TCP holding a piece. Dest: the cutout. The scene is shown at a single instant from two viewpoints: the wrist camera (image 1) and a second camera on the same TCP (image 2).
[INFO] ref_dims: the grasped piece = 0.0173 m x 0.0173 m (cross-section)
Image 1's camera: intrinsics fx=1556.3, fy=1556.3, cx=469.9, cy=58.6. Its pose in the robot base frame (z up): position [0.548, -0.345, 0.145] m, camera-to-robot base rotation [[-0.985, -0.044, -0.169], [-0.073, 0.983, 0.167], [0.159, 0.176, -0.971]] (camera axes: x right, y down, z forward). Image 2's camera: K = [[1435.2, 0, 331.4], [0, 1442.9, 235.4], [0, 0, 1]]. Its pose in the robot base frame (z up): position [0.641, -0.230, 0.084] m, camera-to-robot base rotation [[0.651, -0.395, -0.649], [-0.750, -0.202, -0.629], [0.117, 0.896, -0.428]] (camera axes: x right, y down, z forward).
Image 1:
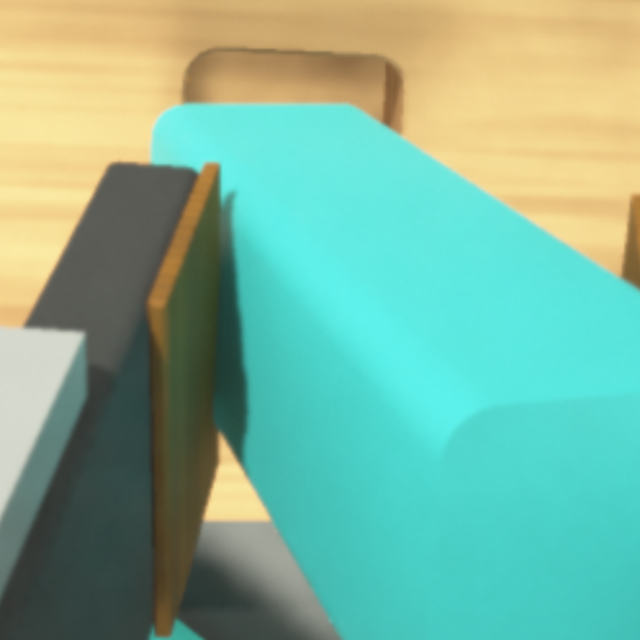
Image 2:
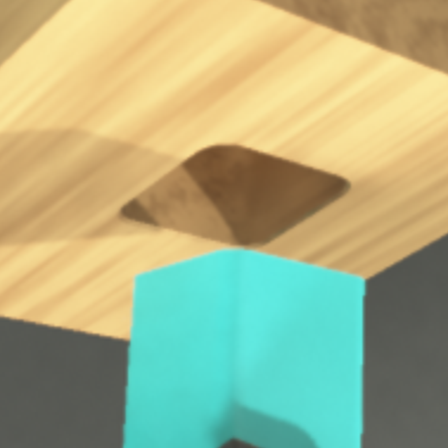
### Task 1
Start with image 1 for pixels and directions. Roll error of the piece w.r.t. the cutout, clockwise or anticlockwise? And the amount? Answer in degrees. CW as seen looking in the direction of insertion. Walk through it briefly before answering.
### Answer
Across its tip, its midline runs from (148, 216) to (365, 209)
Matched to the cutout, that would run from (148, 216) to (365, 209)
So it's rolled about 0°
Final answer: 0°

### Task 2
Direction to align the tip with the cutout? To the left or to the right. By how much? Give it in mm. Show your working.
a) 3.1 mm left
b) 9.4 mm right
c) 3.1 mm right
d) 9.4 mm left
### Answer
Tip at (259, 213), cutout at (293, 161)
Gap along the axis ≈ 10.3 mm
Pushed straight in, it lands at (256, 179)
Its miss has a component of 37.3 px to the left
Scale that way ≈ 11.96 px/mm
Offset = 37.3 / 11.96 = 3.1 mm
Final answer: c

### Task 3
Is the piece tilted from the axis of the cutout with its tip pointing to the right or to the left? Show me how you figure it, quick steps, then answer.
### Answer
Tip at (259, 213)
50 mm back along its center line: (518, 482)
If it were straight, that would be at (289, 505)
The difference has a component of 233.4 px to the right
At about 20.97 px/mm, that's 233.4 / 20.97 = 11.1 mm
Its back end leans asin(11.1 / 50) = 13° that way, so its tip points to the left
Final answer: left

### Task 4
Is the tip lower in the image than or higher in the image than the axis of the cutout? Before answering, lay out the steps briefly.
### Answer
Tip at (259, 213), cutout at (293, 161)
Gap along the axis ≈ 10.3 mm
Pushed straight in, it lands at (256, 179)
Its miss has a component of 17.1 px toward the bottom of the picture
Scale that way ≈ 11.53 px/mm
Offset = 17.1 / 11.53 = 1.5 mm
Final answer: lower

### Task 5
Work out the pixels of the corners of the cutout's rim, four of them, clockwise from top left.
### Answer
(188, 50), (407, 59), (393, 267), (178, 262)

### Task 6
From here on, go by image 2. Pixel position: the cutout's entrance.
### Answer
(234, 200)

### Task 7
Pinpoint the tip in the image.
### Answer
(248, 278)

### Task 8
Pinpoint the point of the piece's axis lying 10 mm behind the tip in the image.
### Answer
(244, 381)

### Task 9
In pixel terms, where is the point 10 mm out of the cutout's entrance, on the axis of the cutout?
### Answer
(243, 290)

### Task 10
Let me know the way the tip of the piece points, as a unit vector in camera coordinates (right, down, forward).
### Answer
[0.02, -0.96, 0.27]

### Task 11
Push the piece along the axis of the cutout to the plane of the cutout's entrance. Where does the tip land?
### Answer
(238, 184)

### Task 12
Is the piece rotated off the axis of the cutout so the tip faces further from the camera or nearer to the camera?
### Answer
nearer

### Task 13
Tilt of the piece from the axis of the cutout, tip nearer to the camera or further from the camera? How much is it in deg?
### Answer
10° nearer
